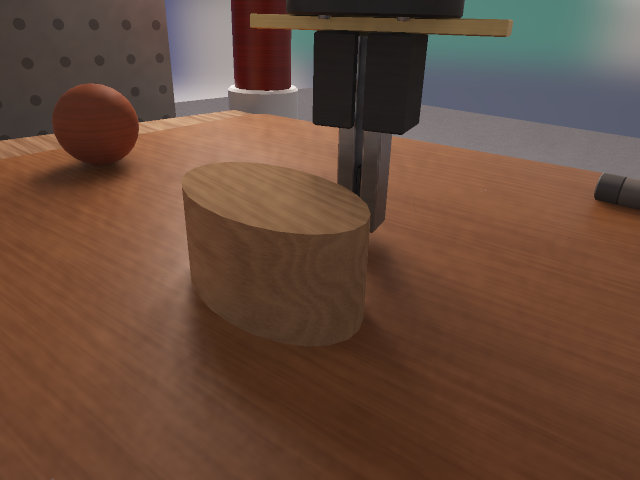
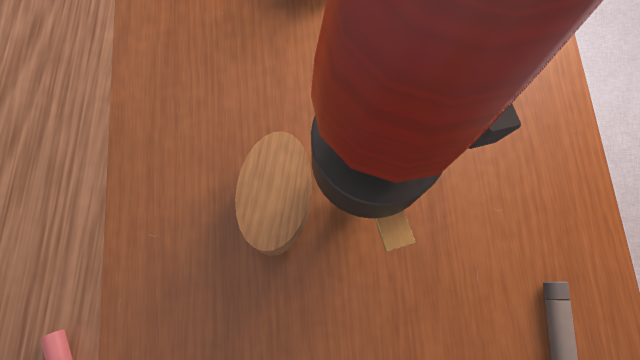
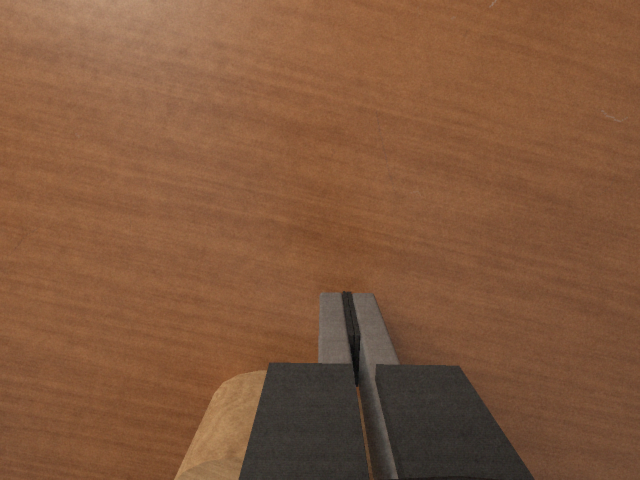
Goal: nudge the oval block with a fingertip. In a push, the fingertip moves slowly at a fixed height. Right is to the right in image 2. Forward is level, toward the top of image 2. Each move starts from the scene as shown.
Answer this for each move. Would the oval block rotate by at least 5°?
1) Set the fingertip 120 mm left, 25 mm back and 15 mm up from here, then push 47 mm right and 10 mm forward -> Yes.
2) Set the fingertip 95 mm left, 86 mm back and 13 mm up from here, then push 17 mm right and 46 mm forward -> No.
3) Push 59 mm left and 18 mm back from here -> Yes.
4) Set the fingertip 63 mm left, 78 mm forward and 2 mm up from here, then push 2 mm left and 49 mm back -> No.
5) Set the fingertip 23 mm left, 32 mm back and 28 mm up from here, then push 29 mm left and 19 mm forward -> No.
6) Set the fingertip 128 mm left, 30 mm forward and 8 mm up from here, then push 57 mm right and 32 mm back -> No.
